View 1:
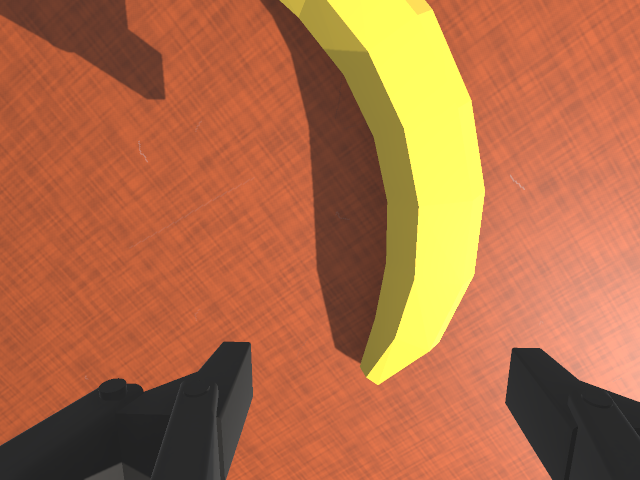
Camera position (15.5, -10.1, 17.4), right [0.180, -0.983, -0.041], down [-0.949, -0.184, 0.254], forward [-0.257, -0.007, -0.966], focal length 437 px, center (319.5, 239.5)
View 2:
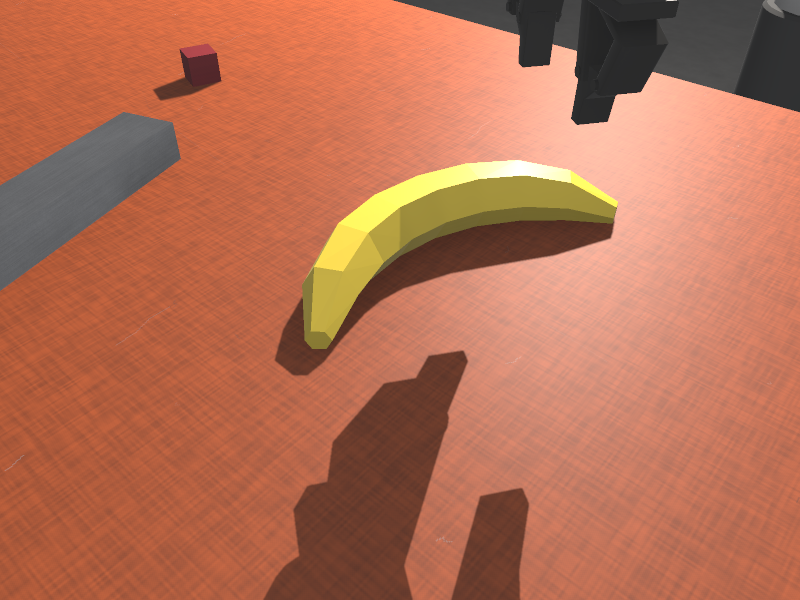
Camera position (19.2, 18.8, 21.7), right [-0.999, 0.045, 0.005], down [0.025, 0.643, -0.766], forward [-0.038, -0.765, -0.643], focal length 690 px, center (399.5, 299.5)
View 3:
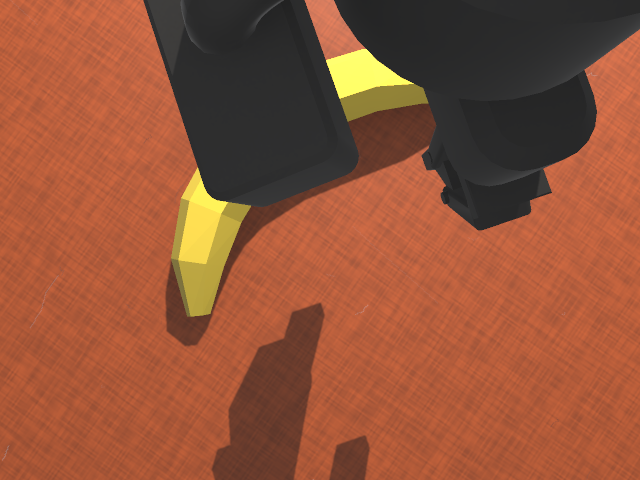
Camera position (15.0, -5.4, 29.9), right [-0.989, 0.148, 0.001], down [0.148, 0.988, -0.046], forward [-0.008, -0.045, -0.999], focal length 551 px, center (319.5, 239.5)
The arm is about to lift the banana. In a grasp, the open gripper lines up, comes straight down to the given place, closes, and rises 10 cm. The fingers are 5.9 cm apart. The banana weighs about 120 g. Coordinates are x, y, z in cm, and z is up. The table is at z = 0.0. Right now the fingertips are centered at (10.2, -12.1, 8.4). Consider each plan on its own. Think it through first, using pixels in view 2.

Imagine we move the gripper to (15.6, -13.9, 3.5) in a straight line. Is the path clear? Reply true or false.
Path of the gripper's tip: (559, 89) to (438, 165)
Height above the table: 8.4 cm to 3.5 cm
Nothing is in the way.
Answer: true

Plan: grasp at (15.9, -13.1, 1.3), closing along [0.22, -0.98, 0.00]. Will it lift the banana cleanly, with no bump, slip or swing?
Open fingertips: (417, 182) and (450, 239)
Their height above the table: 1.3 cm
Way in: clear.
The fingers overlap it by 1.8 cm from their tips.
Width at the pads: 3.9 cm
Once gripped, the pads press on it head-on.
Weight: about 120 g
Center of mass: (439, 219), 1.1 cm horizontally from the middle of where it's gripped
The pads can hold that.
Answer: Yes.
